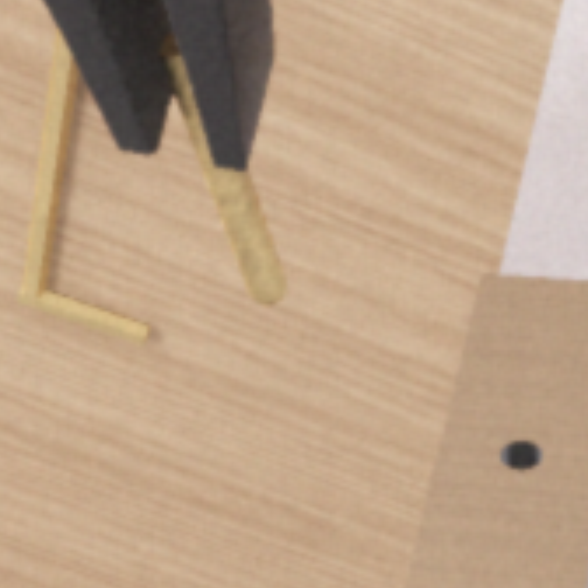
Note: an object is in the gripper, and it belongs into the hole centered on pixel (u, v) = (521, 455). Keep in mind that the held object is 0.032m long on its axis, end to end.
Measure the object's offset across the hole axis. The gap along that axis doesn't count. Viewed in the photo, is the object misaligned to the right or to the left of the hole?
Left
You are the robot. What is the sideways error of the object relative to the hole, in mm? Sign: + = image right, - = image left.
-25.8 mm
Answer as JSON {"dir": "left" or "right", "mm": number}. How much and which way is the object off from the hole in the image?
{"dir": "left", "mm": 25.8}
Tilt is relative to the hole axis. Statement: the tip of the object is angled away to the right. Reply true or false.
true
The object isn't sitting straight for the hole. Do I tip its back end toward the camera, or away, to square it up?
Away
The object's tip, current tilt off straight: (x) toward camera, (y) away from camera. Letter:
y
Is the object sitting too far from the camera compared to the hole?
Yes
